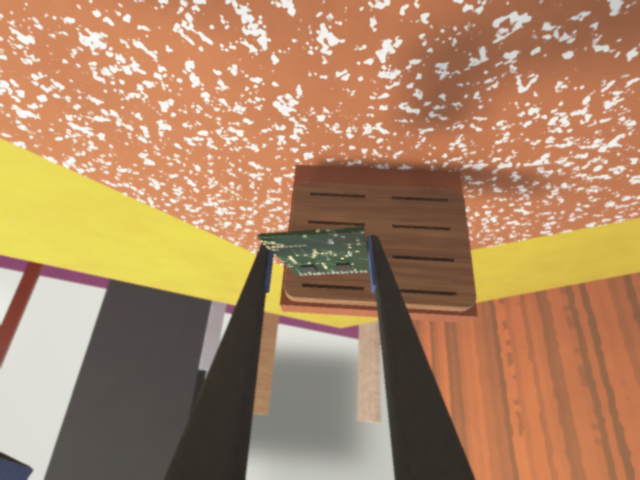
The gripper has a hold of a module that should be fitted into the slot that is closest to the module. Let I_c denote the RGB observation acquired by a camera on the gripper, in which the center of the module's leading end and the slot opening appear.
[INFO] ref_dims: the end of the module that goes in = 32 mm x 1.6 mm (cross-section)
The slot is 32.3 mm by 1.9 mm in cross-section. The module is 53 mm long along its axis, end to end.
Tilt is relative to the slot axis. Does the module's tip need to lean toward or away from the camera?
It needs to lean toward the camera.

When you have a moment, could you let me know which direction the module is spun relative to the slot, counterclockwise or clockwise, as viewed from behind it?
Counterclockwise

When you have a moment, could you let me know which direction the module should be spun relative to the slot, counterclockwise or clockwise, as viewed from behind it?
Clockwise

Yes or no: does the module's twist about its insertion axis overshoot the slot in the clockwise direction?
No

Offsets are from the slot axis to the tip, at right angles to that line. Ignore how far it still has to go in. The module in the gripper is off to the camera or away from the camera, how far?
To the camera, 3 mm.

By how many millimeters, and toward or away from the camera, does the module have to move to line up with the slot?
3 mm away from the camera.

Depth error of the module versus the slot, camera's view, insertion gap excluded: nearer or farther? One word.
nearer

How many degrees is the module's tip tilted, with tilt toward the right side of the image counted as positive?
8°

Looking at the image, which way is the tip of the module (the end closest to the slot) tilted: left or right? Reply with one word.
right

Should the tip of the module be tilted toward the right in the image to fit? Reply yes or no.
no
